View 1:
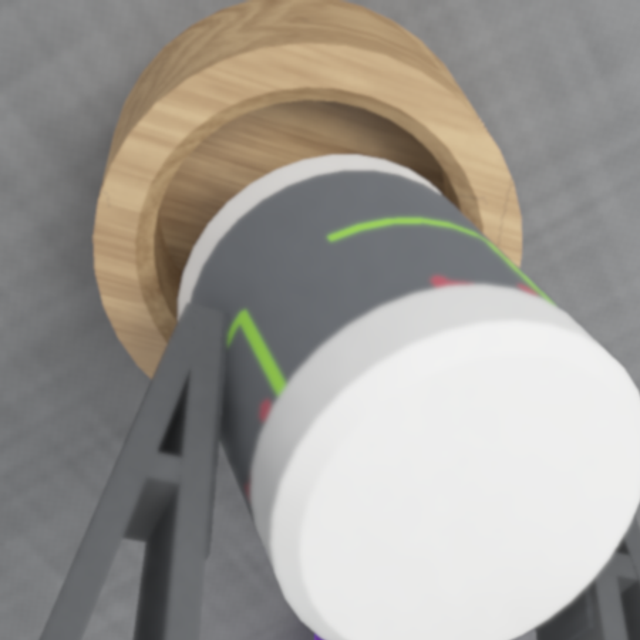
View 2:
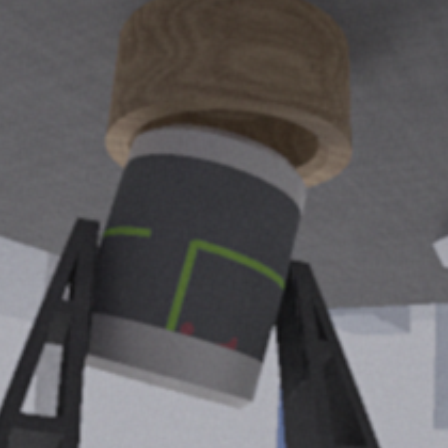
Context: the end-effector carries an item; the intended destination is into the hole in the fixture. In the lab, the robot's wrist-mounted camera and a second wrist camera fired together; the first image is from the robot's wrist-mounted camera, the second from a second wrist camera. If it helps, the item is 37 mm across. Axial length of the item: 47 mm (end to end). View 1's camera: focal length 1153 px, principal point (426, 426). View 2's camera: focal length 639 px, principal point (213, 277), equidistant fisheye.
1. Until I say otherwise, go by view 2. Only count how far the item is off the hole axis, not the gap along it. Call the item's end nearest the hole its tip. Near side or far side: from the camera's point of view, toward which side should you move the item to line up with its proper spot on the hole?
Far side
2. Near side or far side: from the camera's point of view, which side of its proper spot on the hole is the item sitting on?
Near side
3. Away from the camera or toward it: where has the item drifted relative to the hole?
Toward it
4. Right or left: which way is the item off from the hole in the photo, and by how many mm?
Left, 1 mm
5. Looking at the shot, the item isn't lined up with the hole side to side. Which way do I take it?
Right
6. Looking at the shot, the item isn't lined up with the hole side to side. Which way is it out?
Left
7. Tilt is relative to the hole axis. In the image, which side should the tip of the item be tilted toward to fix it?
Left
